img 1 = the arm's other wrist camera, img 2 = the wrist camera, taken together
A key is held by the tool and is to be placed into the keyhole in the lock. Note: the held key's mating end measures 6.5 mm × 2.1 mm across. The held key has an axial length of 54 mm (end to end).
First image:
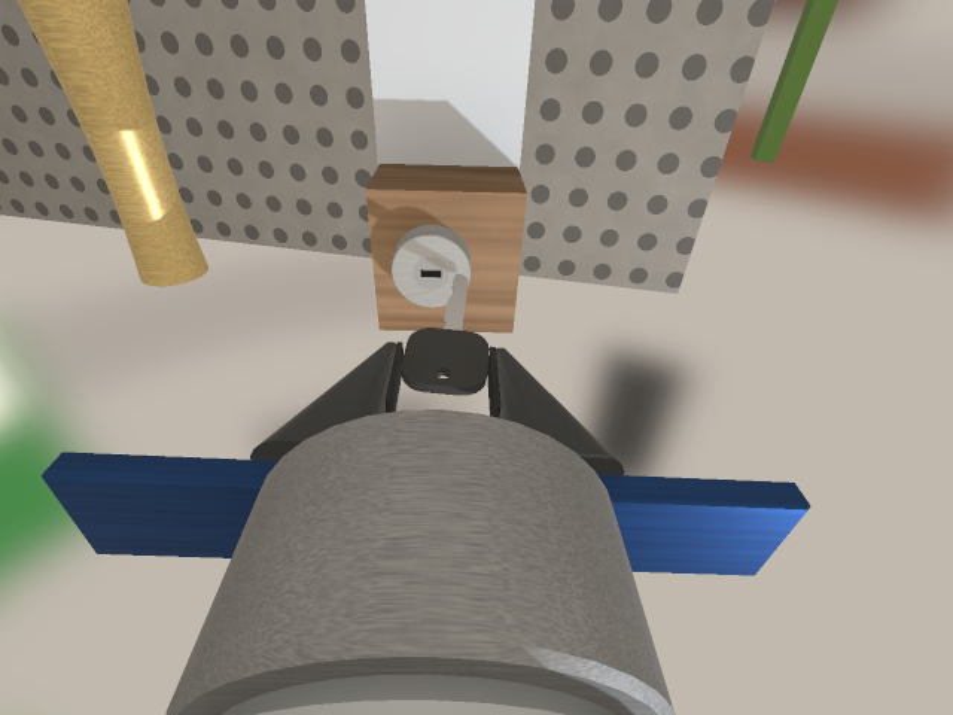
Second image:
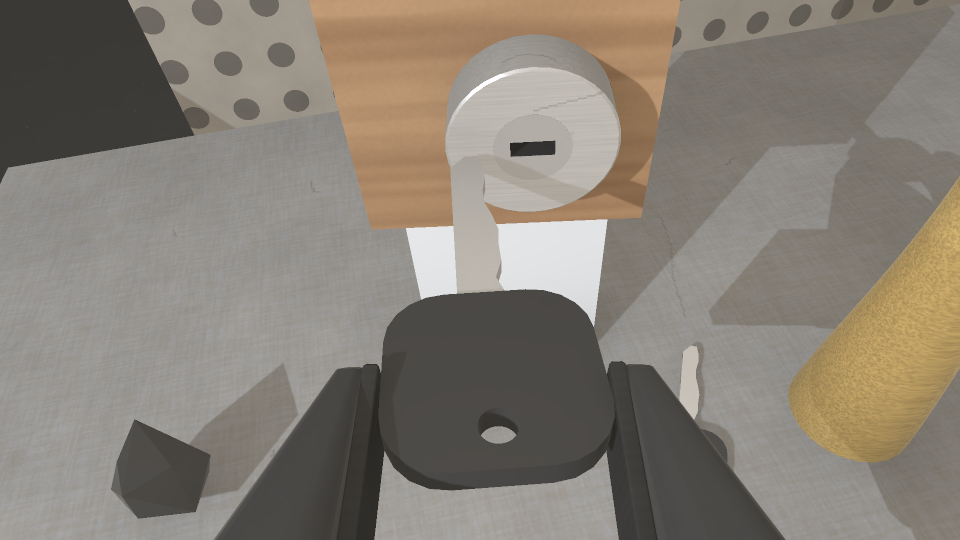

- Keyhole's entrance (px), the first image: (431, 273)
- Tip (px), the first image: (459, 276)
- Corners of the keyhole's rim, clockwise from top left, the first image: (420, 269), (441, 270), (441, 277), (421, 277)
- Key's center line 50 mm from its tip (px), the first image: (443, 379)
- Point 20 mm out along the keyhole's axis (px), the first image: (427, 302)
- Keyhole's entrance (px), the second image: (532, 148)
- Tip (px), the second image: (470, 162)
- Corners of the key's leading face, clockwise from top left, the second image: (464, 156), (476, 156), (477, 167), (464, 168)
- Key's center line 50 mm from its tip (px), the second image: (499, 440)
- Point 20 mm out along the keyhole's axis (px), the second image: (540, 239)
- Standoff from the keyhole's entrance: 2.3 mm
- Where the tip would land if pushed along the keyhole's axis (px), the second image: (471, 153)
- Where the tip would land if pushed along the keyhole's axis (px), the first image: (459, 273)
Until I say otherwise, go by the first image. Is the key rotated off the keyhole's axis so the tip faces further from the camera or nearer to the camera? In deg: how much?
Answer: Nearer, 6°
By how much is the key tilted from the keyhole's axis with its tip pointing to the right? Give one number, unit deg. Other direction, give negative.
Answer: 4
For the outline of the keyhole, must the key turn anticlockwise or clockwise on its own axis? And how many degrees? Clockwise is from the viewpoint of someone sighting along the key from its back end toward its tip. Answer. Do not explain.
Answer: Anticlockwise, 2°
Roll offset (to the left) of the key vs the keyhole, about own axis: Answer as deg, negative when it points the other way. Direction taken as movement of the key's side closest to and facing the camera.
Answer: -2
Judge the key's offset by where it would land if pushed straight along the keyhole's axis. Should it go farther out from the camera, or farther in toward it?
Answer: Farther out from the camera, 0.9 mm.
